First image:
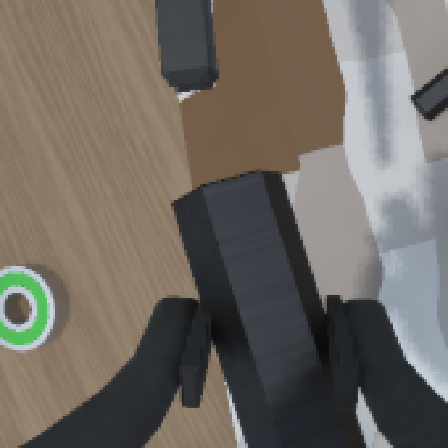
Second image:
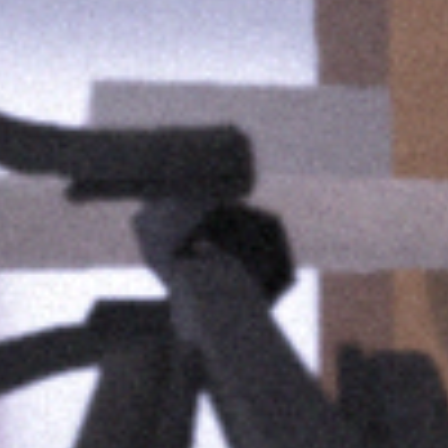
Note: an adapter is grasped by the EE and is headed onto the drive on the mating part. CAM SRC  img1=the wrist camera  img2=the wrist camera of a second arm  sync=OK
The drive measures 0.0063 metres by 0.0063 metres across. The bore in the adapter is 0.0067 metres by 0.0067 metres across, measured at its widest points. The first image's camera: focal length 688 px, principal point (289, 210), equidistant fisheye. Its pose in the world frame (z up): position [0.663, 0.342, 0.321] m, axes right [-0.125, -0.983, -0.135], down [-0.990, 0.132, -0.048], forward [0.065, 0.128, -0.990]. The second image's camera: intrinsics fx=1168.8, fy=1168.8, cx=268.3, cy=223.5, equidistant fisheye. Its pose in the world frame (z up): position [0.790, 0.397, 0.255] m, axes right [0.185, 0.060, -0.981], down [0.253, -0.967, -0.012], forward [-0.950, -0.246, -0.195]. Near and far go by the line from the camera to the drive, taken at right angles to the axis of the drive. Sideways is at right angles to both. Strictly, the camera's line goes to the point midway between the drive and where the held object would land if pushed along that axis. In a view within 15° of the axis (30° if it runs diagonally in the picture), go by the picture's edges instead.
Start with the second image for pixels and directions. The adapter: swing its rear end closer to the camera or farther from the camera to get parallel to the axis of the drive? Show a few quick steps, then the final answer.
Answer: Leading end at (234, 267)
30 mm back along its center line: (196, 241)
If it were straight, that would be at (192, 200)
The difference has a component of 36.2 px farther from the camera
At about 7.31 px/mm, that's 36.2 / 7.31 = 5.0 mm
Its rear end leans asin(5.0 / 30) = 10° that way, so its leading end points closer to the camera
So: closer

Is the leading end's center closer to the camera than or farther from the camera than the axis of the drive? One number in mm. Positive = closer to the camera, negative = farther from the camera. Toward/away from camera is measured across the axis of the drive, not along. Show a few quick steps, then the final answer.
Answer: The second image: leading end at (234, 267), drive at (203, 285)
The first image: leading end at (226, 186), drive at (191, 87)
Let g be the gap along the axis, d the offset away from the second image's camera, and s the offset to the right in the second image
s ≈ 3.6 mm
In the second image it looks 0.2 mm out along the axis: 0.34 g - 0.94 d + 0.04 s = 0.2
In the first image it looks 13.2 mm out along the axis: 0.96 g + 0.08 d + 0.27 s = 13.2
Solving: g = 12.4 mm, d = 4.4 mm
So: -4.4

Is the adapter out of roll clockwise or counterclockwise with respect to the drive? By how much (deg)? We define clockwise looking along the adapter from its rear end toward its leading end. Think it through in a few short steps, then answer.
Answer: Across its leading end, its midline runs from (175, 286) to (291, 248)
Matched to the drive, that would run from (173, 270) to (294, 263)
So it's rolled about 15° clockwise
So: 15 deg clockwise

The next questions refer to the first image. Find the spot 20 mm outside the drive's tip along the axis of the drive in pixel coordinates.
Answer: (208, 244)

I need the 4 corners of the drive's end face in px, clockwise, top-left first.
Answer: (167, 85), (207, 78), (215, 89), (176, 95)

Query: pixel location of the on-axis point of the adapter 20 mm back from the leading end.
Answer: (271, 333)

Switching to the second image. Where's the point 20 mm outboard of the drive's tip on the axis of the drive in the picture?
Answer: (174, 231)

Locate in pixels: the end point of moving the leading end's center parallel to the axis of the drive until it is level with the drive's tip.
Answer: (258, 304)

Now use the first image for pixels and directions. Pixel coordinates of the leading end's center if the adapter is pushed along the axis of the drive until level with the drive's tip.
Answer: (216, 95)
